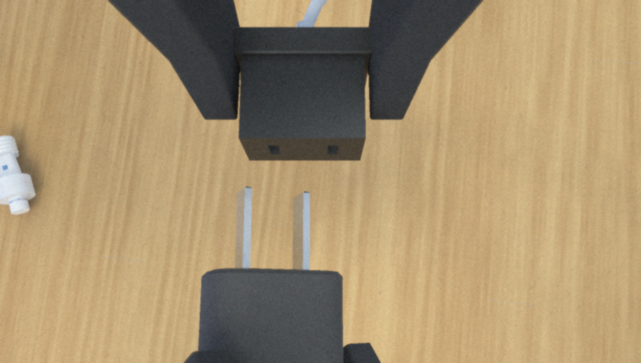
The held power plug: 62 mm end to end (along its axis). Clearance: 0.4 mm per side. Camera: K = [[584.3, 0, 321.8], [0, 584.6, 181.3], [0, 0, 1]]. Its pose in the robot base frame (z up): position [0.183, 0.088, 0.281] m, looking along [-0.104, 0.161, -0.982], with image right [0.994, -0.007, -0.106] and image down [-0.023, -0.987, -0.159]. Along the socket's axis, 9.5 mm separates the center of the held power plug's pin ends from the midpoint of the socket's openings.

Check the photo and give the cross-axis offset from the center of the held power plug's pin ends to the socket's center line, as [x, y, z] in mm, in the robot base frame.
[6.1, -0.1, -1.9]
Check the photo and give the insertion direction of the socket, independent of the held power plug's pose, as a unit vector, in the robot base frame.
[0.00, 1.00, -0.06]
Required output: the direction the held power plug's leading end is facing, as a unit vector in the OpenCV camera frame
[0.00, -0.98, 0.22]
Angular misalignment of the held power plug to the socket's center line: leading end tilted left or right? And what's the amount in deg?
0 deg
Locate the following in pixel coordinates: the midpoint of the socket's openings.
(303, 149)
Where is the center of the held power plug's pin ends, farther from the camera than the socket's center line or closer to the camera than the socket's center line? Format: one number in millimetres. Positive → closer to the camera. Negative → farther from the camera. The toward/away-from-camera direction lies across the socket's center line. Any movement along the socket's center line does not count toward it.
+0.9
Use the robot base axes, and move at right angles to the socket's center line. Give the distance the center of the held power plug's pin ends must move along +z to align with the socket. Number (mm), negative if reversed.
-1.9
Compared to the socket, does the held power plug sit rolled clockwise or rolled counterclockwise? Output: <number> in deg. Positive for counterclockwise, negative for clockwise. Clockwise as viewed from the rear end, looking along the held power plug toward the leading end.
-23
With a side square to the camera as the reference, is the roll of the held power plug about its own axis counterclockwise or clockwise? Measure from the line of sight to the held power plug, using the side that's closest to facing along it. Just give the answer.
Clockwise
